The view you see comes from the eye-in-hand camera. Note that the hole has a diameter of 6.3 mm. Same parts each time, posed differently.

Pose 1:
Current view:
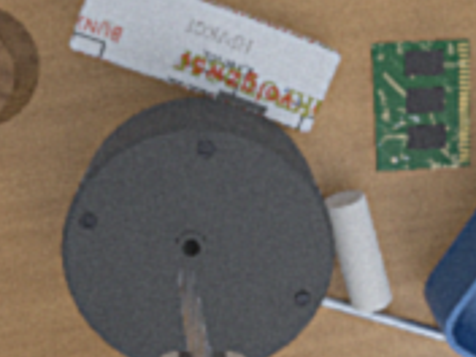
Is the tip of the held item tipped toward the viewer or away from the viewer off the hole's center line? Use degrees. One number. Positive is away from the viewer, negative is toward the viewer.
4

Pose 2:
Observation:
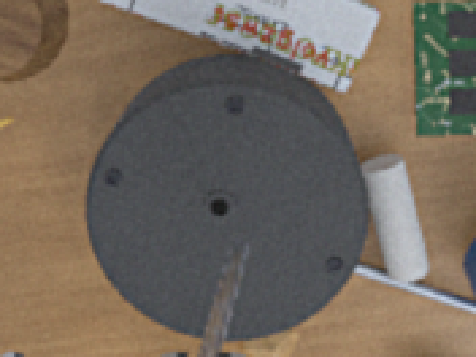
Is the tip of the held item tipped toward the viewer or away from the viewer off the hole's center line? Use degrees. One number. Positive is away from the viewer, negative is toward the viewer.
-3

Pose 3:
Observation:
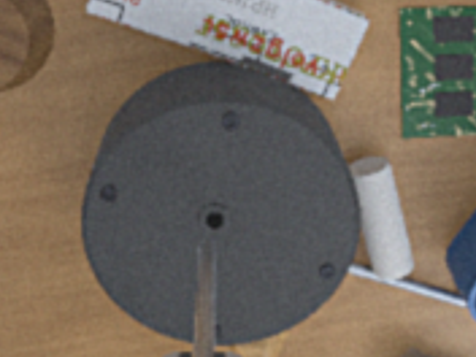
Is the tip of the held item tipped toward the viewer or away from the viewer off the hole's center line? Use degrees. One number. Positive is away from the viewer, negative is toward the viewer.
1
